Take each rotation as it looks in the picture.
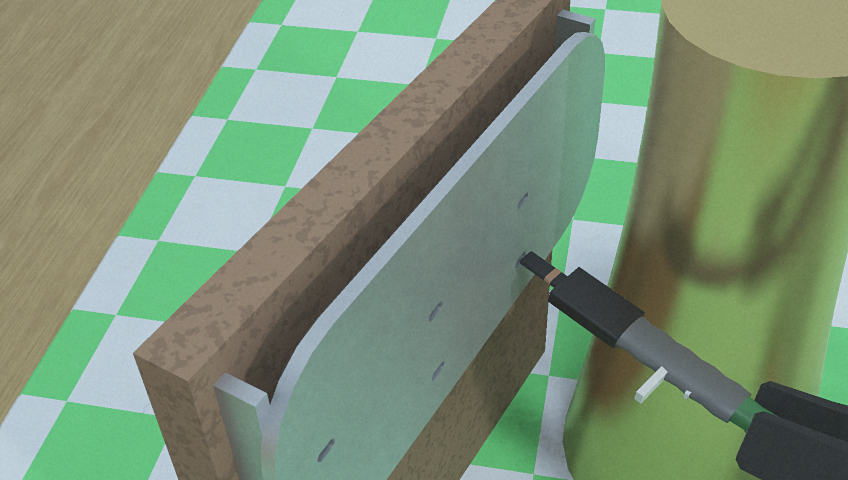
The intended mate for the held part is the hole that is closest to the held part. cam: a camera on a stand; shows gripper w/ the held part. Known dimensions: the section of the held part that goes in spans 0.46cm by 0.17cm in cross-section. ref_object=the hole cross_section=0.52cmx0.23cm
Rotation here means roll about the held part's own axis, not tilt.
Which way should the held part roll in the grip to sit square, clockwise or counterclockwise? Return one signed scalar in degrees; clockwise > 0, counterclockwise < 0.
26
